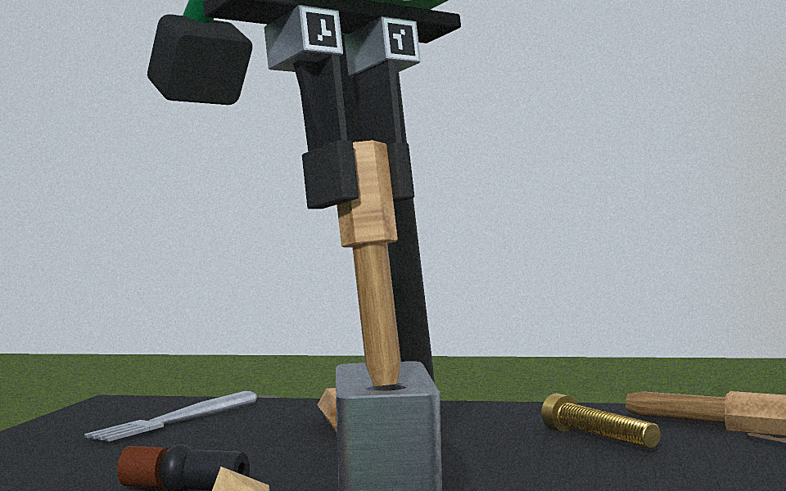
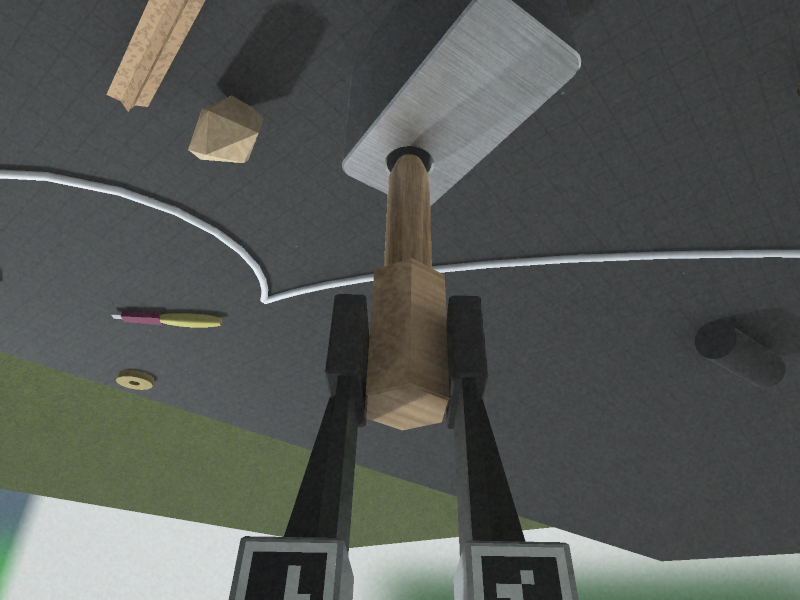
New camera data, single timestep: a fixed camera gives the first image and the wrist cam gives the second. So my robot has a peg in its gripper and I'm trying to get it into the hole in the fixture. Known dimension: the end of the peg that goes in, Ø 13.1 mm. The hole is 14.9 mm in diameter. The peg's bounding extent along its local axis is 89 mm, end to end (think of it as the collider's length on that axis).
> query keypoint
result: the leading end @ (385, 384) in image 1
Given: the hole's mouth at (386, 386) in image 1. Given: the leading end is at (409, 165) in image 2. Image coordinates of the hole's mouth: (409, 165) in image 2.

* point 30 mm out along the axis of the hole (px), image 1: (384, 305)
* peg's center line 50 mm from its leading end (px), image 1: (370, 250)
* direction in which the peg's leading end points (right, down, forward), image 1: [0.11, 0.99, -0.08]
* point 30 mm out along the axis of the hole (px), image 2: (408, 236)
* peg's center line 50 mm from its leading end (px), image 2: (407, 278)
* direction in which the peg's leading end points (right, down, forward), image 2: [0.02, -0.76, 0.64]
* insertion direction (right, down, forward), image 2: [0.02, -0.85, 0.53]
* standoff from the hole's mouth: 0.7 mm
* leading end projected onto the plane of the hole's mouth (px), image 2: (409, 164)
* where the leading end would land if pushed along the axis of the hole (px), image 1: (385, 386)
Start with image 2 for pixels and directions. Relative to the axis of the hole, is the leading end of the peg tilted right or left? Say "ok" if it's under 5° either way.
ok
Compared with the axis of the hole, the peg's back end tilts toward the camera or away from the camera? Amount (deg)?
toward, 8°
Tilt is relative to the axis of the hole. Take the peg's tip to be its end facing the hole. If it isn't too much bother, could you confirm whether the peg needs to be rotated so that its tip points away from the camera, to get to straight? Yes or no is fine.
No
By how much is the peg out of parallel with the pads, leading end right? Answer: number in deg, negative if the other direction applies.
0
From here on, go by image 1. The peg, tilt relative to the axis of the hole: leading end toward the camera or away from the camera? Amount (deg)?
toward, 7°
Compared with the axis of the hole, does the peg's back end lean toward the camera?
no
